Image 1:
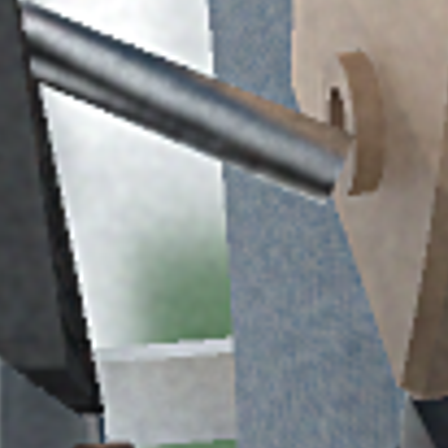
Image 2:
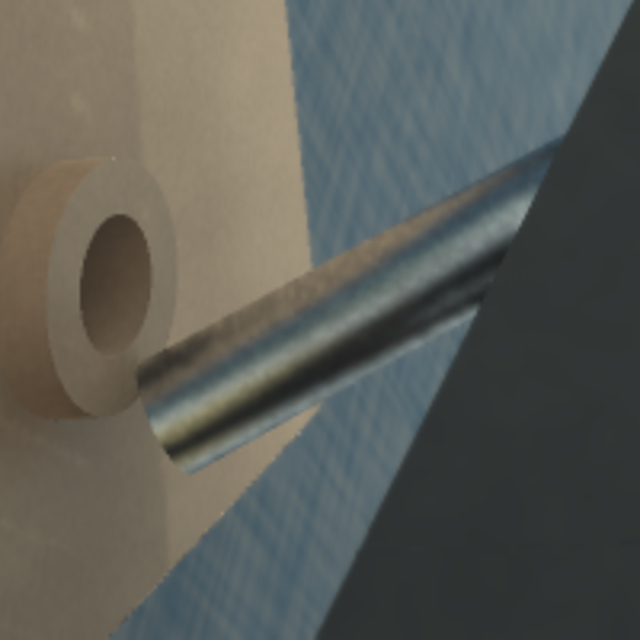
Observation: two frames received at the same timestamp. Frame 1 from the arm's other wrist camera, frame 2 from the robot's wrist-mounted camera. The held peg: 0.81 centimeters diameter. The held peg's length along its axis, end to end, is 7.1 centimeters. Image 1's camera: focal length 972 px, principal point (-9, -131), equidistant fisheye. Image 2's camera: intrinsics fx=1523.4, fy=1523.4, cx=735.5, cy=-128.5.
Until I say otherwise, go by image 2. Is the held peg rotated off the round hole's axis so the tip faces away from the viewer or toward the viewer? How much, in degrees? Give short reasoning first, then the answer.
If it were straight, the held peg would be seen about 63° from end-on
It's seen about 75° from end-on
Its rear end leans 75 - 63 = 12° away from the viewer, so its tip points toward the viewer
So: Toward, 12°

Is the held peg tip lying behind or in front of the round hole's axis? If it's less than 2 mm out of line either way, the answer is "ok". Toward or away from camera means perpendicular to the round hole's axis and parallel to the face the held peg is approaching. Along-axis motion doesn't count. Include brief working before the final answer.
Image 2: tip at (167, 417), round hole at (117, 284)
Image 1: tip at (338, 169), round hole at (337, 125)
Let g be the gap along the axis, d the offset away from image 2's camera, and s the offset downward in image 2
s ≈ 8.6 mm
In image 2 it looks 3.5 mm out along the axis: 0.88 g + 0.48 d - 0.02 s = 3.5
In image 1 it looks 0.3 mm out along the axis: 0.98 g - 0.18 d - 0.13 s = 0.3
Solving: g = 2.1 mm, d = 3.7 mm
So: Behind

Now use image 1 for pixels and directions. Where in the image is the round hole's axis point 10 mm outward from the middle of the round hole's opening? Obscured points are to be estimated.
(252, 134)

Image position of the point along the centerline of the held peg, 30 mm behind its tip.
(86, 64)

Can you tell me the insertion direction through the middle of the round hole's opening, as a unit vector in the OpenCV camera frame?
[0.99, -0.08, -0.11]

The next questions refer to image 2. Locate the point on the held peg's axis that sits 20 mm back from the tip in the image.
(440, 267)

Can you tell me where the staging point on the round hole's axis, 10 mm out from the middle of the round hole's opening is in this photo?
(261, 277)

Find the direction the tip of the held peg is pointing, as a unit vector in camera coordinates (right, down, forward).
[-0.87, 0.45, -0.19]

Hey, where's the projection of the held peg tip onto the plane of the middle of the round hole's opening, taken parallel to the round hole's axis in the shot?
(137, 418)

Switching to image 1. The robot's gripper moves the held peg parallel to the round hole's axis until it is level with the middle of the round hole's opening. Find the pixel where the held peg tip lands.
(357, 167)

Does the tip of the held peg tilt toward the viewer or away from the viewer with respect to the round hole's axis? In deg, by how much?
Toward, 7°

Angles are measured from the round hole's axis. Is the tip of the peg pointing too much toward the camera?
Yes
